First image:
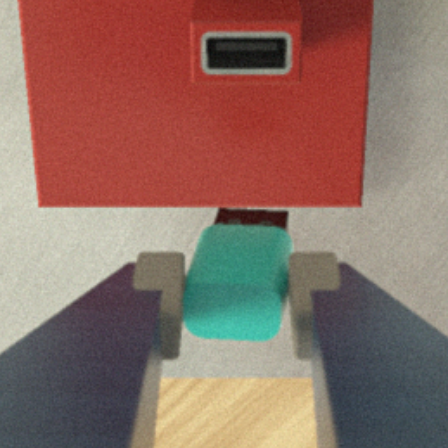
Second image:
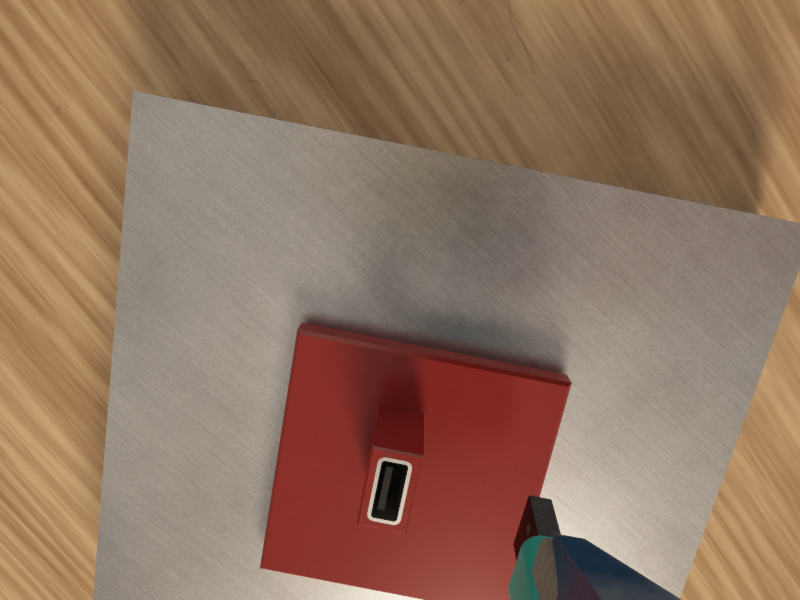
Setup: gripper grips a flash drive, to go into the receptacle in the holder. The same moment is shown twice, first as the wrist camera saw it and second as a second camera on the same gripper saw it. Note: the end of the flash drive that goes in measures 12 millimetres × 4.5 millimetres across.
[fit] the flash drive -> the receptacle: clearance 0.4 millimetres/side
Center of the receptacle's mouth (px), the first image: [246, 53]
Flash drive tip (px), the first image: [253, 220]
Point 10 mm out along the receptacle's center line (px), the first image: [246, 70]
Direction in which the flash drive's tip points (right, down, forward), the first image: [0.11, -0.45, 0.88]
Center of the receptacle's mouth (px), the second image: [389, 491]
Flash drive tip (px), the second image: [532, 521]
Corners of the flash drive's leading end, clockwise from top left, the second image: [528, 494], [552, 498], [535, 548], [512, 543]
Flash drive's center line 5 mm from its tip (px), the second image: [536, 540]
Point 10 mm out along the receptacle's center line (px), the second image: [386, 521]
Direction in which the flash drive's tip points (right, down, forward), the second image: [0.06, -0.35, 0.94]
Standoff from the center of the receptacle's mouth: 3 mm
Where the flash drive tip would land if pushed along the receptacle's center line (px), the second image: [529, 513]
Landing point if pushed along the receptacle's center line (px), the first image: [253, 213]
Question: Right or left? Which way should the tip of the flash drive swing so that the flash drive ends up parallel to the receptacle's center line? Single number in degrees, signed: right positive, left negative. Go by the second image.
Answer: -2
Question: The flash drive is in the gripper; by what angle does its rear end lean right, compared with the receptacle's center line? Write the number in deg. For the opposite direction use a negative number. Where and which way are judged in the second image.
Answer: -2
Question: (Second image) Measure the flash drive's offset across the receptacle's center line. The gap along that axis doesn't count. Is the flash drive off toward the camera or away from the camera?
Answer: away from the camera
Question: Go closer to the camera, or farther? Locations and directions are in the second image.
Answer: Closer.
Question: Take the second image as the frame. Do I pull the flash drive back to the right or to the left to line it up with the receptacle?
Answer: left
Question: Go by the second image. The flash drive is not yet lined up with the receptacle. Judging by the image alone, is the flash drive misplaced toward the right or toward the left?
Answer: Toward the right
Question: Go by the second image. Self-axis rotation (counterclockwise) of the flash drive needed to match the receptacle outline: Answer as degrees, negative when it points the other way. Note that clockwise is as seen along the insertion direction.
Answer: 0
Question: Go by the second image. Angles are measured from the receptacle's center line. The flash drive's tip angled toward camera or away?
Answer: toward
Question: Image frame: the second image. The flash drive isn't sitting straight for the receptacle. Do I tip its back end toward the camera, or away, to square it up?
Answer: Toward
